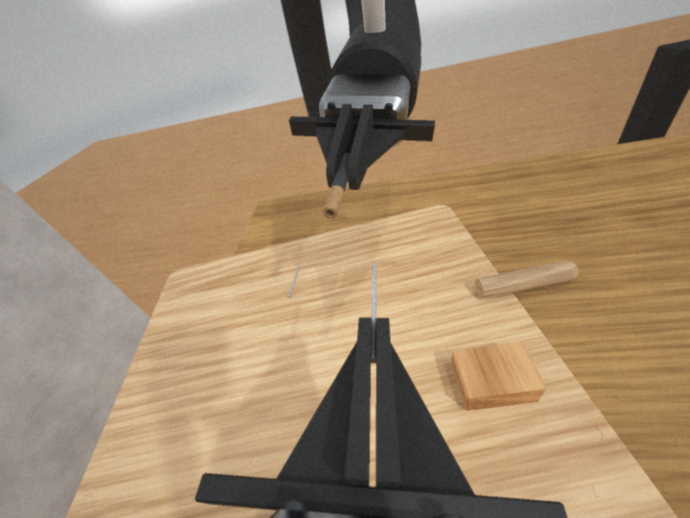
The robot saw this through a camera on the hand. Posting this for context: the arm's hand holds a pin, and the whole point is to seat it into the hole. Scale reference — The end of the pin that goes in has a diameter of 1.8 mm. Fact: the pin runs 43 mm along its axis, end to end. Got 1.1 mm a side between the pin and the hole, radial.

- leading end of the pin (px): [374, 261]
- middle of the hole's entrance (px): [329, 213]
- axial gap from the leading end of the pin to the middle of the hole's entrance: 19.4 mm
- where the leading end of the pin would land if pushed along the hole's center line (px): [380, 228]
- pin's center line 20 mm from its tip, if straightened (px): [366, 302]

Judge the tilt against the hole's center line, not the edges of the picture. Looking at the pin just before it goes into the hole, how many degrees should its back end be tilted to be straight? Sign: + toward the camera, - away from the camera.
-5.3°

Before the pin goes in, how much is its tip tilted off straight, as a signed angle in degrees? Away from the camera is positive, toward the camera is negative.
+5.3°

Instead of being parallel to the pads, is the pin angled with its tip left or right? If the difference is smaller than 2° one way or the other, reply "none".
none

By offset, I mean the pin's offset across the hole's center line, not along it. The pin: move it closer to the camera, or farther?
Closer

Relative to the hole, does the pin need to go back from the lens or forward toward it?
Forward toward the lens, 1.1 mm.

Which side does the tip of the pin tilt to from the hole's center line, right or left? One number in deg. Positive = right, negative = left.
-6.8
